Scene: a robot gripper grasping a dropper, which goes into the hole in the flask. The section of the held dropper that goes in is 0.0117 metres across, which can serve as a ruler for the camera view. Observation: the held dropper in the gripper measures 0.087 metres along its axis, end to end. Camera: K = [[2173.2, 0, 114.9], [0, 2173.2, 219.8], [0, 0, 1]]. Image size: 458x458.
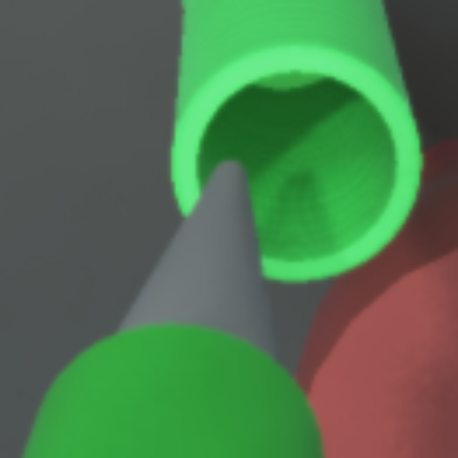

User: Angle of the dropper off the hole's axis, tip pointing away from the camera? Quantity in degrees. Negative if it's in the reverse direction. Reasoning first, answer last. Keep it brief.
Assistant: If it were straight, the dropper would be seen about 19° from end-on
It's seen about 19° from end-on
Its back end leans 19 - 19 = 0°
So: 0

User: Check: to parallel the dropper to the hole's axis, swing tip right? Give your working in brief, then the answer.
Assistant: Tip at (230, 176)
30 mm back along its center line: (199, 342)
If it were straight, that would be at (229, 344)
The difference has a component of 30.4 px left
At about 17.59 px/mm, that's 30.4 / 17.59 = 1.7 mm
Its back end leans asin(1.7 / 30) = 3° that way, so its tip points right
So: No

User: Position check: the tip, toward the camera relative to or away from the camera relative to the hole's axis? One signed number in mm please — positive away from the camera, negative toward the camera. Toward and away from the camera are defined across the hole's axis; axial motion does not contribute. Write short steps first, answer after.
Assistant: Tip at (230, 176), hole at (296, 167)
Gap along the axis ≈ 2.7 mm
Pushed straight in, it lands at (230, 164)
Its miss has a component of 6.5 px toward the camera
Scale that way ≈ 13.37 px/mm
Offset = 6.5 / 13.37 = 0.5 mm
So: -0.5
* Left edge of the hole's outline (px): (195, 172)
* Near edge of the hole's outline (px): (292, 70)
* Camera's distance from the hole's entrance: 15.5 cm
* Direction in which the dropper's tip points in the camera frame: [0.11, -0.33, 0.94]
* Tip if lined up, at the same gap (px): (297, 180)
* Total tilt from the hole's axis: 3°
